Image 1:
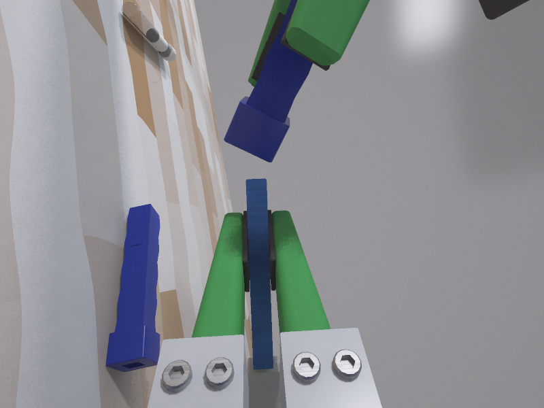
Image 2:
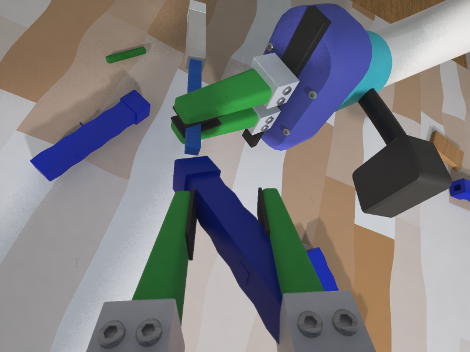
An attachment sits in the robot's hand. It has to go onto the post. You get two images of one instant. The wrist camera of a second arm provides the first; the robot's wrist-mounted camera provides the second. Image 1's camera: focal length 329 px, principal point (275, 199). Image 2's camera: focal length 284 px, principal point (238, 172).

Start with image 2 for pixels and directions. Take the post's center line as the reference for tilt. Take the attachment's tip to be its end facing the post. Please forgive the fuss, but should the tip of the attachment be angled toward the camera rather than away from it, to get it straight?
Yes

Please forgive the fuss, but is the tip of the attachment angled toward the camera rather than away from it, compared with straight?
No

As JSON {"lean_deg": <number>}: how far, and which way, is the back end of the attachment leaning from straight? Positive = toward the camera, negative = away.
{"lean_deg": 25}

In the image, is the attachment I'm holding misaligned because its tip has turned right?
No

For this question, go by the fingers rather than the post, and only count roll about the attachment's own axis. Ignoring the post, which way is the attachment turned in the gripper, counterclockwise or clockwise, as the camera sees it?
It's turned clockwise in the gripper.

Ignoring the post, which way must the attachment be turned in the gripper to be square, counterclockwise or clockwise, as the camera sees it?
It must be turned counterclockwise in the gripper.

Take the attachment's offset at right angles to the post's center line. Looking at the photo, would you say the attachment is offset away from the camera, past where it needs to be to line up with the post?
Yes

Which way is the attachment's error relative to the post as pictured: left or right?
Left

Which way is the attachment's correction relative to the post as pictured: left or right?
Right
